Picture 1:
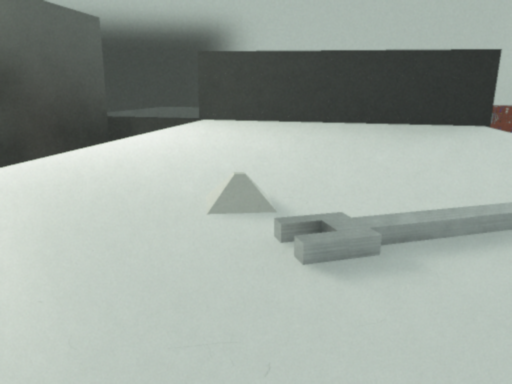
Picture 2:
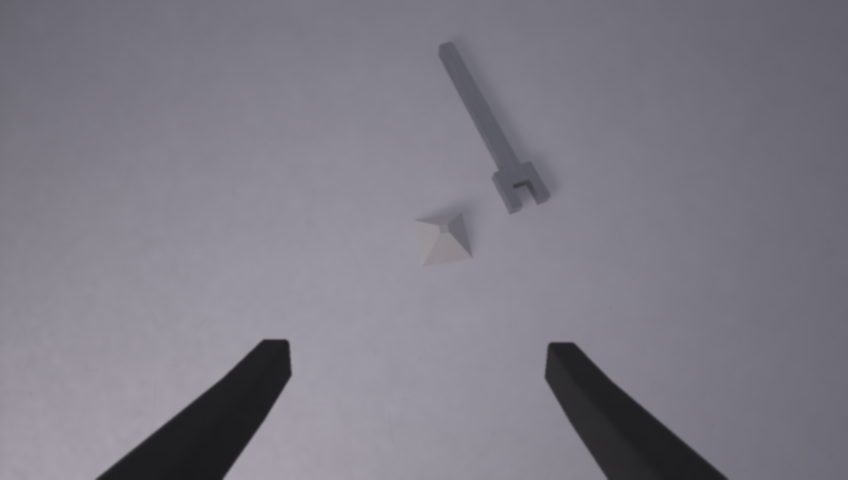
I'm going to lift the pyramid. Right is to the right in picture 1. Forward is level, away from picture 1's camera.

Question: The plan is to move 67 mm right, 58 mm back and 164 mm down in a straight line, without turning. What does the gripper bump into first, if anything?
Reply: The table
